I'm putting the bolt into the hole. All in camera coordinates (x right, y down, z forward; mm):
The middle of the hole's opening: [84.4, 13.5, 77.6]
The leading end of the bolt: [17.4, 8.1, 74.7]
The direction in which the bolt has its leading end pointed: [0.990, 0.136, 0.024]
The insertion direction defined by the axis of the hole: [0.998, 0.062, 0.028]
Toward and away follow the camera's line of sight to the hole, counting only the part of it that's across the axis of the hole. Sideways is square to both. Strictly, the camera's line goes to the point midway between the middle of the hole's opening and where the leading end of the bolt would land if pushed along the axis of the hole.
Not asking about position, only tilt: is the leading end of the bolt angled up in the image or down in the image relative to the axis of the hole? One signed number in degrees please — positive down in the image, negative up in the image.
4
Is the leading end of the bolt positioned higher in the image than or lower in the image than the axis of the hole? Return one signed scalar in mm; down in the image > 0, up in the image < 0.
-1.1
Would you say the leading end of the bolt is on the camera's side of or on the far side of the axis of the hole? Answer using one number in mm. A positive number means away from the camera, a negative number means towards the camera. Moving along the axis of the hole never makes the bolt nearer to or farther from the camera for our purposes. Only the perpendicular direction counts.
-1.2
